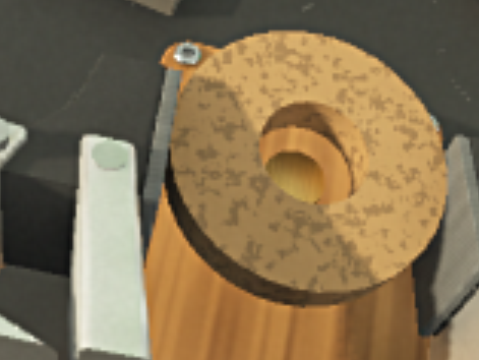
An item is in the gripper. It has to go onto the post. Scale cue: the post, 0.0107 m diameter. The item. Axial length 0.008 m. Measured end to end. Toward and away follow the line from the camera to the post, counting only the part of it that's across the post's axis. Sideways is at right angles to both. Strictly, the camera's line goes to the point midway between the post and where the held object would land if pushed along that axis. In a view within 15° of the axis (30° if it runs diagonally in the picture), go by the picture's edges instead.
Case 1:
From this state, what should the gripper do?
It's lined up and straight, so guide it straight on.
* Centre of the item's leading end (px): (299, 174)
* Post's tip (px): (294, 178)
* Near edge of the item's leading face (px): (233, 285)
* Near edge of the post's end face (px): (280, 202)
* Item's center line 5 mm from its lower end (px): (308, 161)
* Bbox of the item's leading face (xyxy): [163, 59, 424, 306]
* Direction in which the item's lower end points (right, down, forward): [-0.29, 0.42, 0.86]
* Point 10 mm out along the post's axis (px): (312, 149)
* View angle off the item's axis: 30°
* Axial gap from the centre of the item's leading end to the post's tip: 3.6 mm
